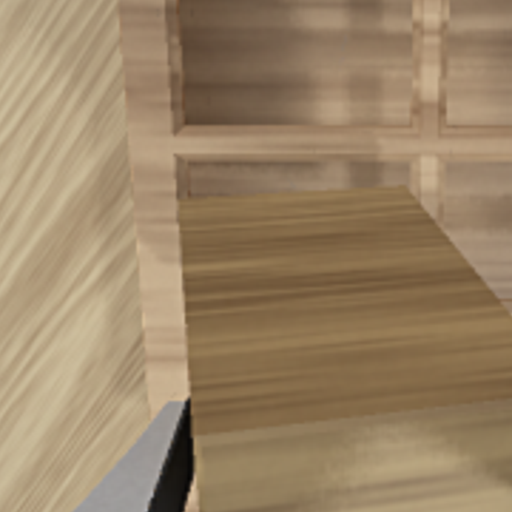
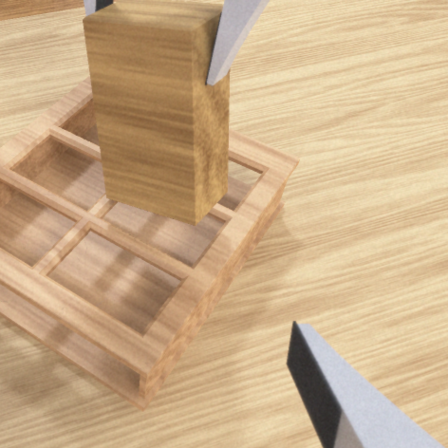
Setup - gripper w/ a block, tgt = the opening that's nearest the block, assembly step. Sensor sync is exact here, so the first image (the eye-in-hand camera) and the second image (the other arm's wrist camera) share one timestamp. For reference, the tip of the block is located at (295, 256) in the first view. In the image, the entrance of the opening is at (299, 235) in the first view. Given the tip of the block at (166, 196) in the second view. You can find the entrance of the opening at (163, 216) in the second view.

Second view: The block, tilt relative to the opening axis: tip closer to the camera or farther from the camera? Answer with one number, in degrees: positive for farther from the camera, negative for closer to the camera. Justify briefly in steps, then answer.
Tip at (166, 196)
50 mm back along its center line: (160, 91)
If it were straight, that would be at (175, 106)
The difference has a component of 18.0 px farther from the camera
At about 1.6 px/mm, that's 18.0 / 1.6 = 11.2 mm
Its back end leans asin(11.2 / 50) = 13° that way, so its tip points closer to the camera
Answer: -13
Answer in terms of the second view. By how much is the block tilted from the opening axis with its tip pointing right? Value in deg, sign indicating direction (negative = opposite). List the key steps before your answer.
Tip at (166, 196)
50 mm back along its center line: (160, 91)
If it were straight, that would be at (175, 106)
The difference has a component of 17.5 px left
At about 2.58 px/mm, that's 17.5 / 2.58 = 6.8 mm
Its back end leans asin(6.8 / 50) = 8° that way, so its tip points right
Answer: 8
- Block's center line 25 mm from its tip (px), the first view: (315, 310)
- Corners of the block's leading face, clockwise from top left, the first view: (182, 201), (399, 188), (395, 304), (192, 323)
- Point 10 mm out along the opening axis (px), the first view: (295, 246)
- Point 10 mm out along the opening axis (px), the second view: (164, 202)
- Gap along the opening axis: 12.4 mm
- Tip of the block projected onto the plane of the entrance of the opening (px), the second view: (164, 214)
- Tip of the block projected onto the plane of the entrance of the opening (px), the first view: (300, 240)
